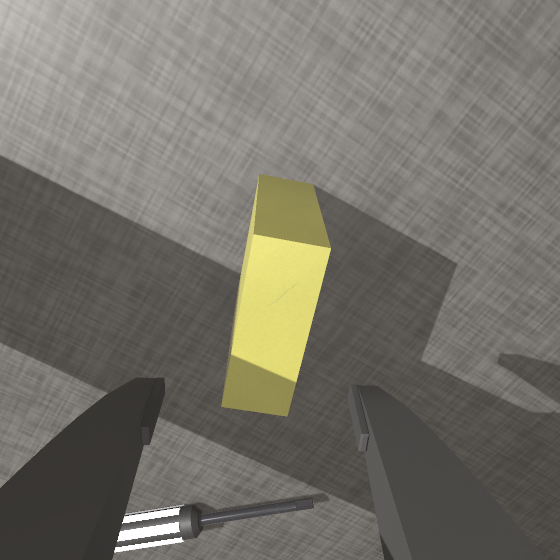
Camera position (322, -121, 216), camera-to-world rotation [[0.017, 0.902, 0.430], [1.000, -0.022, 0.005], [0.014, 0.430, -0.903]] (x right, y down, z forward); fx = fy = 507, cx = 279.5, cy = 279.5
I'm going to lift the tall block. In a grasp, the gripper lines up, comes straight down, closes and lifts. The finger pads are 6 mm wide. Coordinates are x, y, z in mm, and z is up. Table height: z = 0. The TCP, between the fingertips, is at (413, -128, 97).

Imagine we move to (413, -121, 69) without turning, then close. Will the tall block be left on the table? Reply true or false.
false

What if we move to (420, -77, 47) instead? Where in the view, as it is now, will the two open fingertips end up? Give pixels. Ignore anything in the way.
(325, 316) and (461, 321)
